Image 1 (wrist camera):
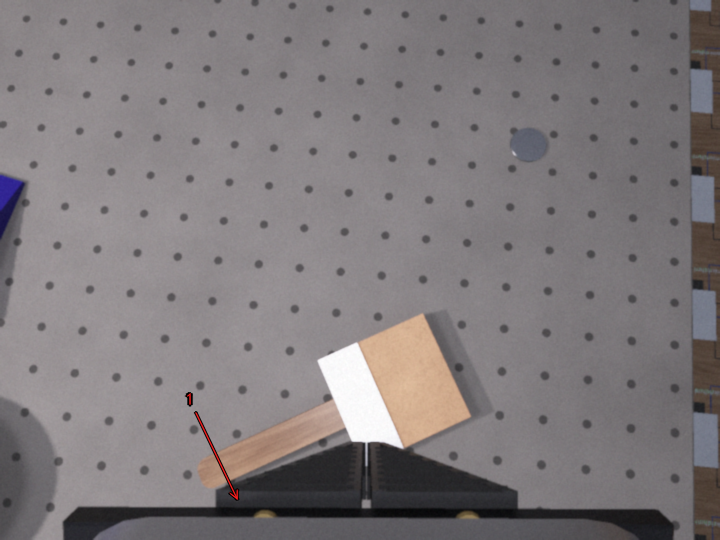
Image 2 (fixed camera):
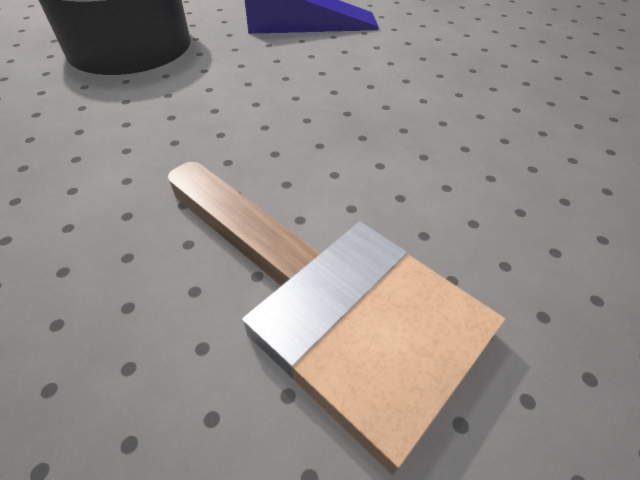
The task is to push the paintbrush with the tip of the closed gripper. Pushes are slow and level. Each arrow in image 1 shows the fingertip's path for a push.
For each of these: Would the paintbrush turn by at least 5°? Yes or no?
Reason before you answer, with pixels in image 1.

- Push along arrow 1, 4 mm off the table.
Center of mass: (355, 405)
Path: (195, 412) to (237, 498)
Looking along the push, its line passes 89 mm right of the center of mass.
Pushing on the right turns it counterclockwise.
Answer: Yes
